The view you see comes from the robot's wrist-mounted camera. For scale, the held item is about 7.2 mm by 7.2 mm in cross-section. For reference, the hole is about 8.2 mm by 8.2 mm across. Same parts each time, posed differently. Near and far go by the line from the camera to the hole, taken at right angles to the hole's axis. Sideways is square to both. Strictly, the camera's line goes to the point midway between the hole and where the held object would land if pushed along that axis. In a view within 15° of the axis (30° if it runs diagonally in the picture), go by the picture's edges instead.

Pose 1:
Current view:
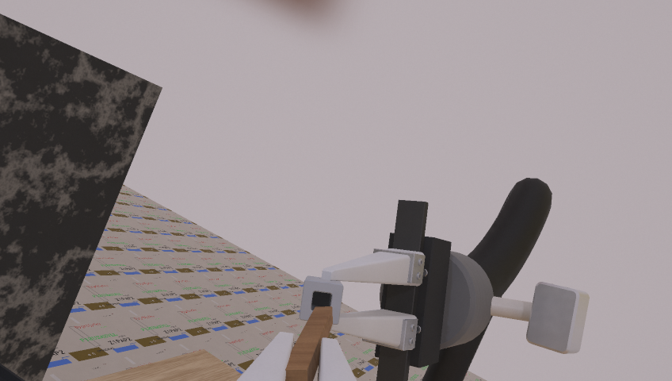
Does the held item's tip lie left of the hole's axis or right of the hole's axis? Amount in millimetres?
1.0 mm right
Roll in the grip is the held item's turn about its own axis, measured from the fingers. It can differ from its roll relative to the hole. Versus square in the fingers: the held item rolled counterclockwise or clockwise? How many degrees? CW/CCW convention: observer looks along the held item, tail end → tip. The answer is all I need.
10° counterclockwise
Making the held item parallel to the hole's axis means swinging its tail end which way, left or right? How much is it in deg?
6° right
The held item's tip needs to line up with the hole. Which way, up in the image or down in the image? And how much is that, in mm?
4.2 mm up
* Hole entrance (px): [321, 302]
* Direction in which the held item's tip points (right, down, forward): [0.08, 0.01, 1.00]

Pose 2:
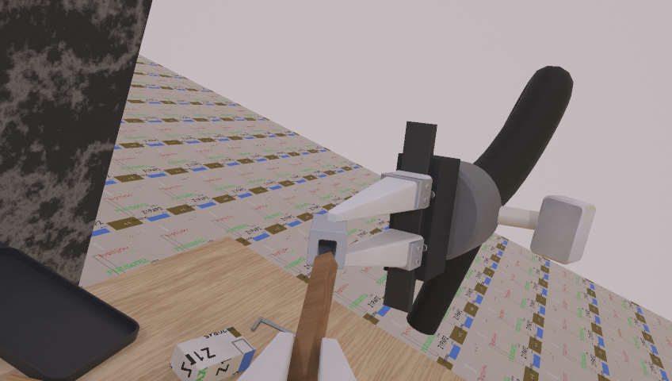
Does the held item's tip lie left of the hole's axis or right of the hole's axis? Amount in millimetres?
0.5 mm right
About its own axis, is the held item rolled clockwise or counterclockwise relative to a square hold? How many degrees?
31° counterclockwise
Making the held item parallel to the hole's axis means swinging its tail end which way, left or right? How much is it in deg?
6° right
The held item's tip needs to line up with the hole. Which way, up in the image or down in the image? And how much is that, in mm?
2.5 mm down
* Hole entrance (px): [326, 249]
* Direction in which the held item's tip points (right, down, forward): [0.11, -0.49, 0.87]

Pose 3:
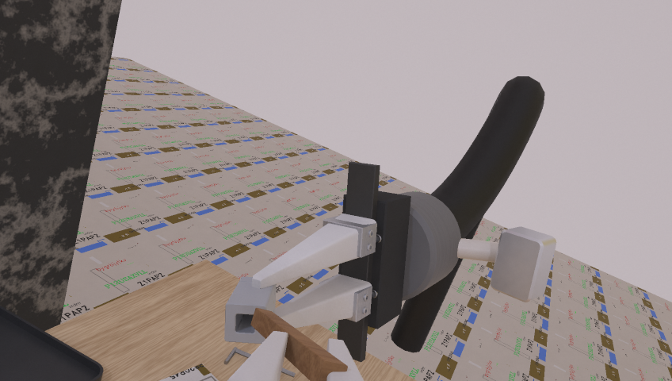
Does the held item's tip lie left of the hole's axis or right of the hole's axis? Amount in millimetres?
5.3 mm right
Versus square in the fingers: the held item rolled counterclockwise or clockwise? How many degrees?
9° clockwise
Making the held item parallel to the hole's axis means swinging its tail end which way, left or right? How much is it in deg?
17° left
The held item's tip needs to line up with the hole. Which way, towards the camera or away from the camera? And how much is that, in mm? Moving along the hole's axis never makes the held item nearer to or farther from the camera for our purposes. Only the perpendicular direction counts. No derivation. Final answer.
9.0 mm away
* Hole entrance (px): [245, 323]
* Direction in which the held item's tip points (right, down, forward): [-0.38, 0.02, 0.92]

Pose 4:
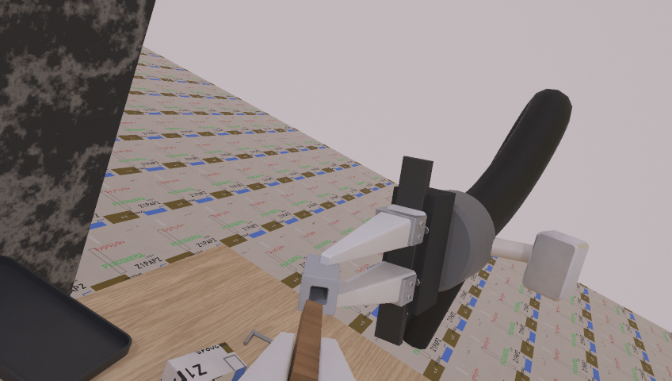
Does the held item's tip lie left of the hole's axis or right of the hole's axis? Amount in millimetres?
1.9 mm left
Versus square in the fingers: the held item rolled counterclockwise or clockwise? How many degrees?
12° clockwise
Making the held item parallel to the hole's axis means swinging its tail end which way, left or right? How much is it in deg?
0°
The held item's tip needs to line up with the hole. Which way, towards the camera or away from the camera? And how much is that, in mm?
2.3 mm away
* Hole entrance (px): [318, 295]
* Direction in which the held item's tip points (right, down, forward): [-0.01, -0.04, 1.00]

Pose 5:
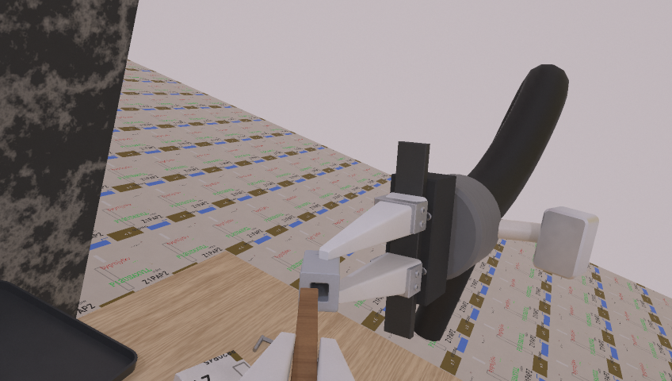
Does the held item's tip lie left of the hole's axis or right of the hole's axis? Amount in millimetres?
4.0 mm left
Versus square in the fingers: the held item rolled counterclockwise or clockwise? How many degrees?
5° counterclockwise
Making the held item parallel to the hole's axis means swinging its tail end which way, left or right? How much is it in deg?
2° left
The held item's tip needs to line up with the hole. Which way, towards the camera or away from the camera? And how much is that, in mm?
1.6 mm away
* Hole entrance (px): [319, 292]
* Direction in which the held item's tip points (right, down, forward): [-0.03, -0.16, 0.99]

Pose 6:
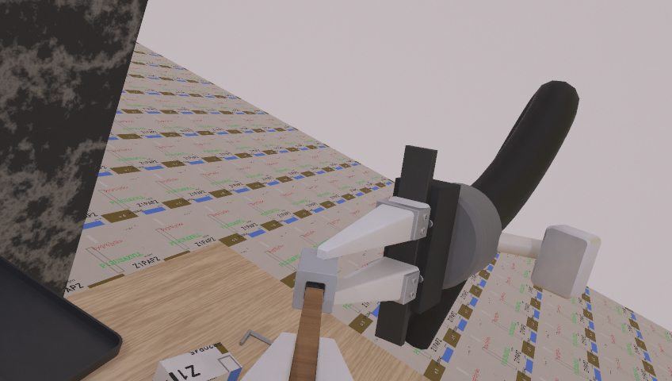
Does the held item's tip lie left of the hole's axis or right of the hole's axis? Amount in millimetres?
0.0 mm
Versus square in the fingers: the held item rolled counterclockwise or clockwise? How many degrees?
0°
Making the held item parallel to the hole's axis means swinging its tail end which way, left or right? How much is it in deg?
0°
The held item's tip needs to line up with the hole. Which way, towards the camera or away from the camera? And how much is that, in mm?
0.0 mm
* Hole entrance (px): [314, 292]
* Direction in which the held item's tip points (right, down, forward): [0.01, -0.16, 0.99]

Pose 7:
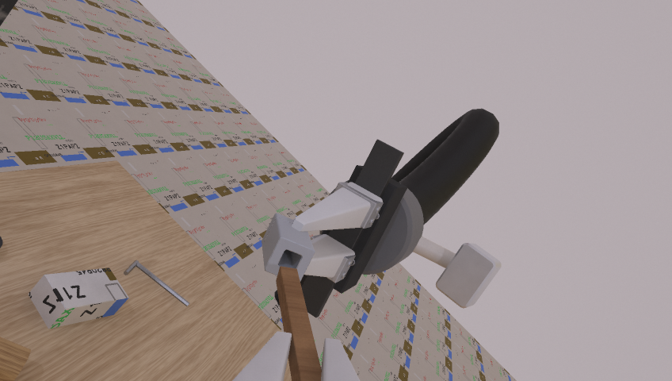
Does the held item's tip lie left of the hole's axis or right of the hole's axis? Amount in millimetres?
2.7 mm left
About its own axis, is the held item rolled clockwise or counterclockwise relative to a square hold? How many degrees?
9° clockwise
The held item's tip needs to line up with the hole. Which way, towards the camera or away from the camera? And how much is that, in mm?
2.3 mm away
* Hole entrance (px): [289, 260]
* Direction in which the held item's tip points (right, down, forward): [-0.19, -0.35, 0.92]

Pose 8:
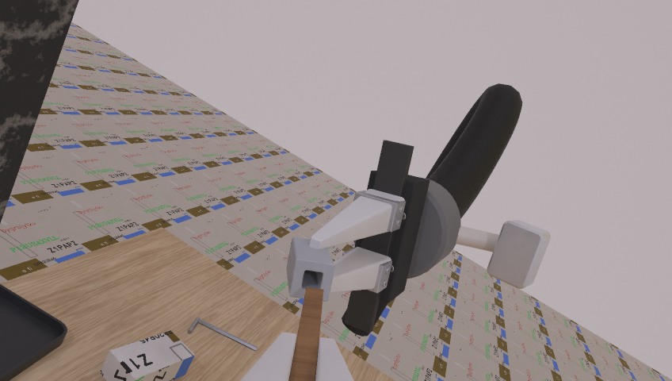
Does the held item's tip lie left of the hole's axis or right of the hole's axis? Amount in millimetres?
0.9 mm left
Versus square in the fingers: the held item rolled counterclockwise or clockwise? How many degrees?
0°
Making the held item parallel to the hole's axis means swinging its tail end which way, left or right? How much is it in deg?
7° right
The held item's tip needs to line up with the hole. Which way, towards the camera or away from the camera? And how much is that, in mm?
2.3 mm towards
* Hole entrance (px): [312, 280]
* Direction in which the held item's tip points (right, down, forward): [0.01, -0.16, 0.99]
